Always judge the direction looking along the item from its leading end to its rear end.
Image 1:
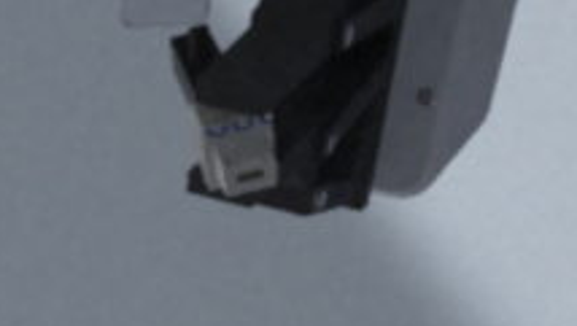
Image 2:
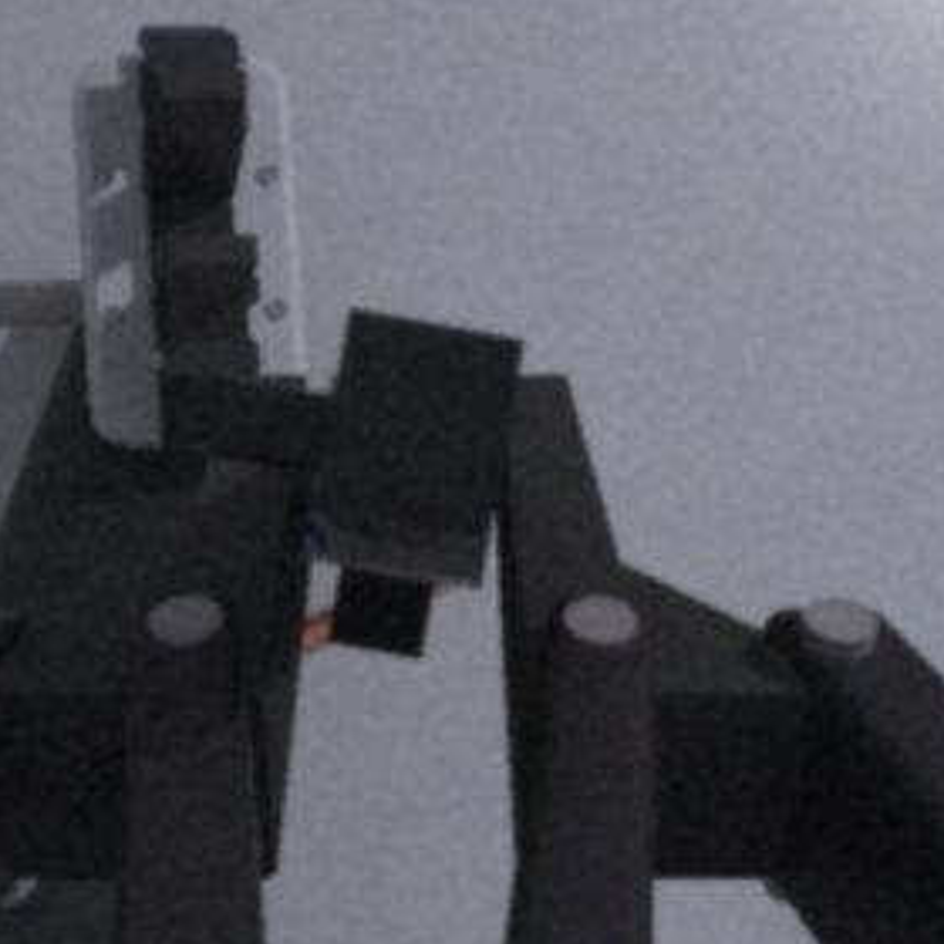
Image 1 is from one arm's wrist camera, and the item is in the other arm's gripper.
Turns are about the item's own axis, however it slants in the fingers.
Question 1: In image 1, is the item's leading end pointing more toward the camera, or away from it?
toward
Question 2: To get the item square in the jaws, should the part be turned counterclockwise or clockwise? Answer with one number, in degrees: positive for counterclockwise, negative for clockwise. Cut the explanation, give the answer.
-10
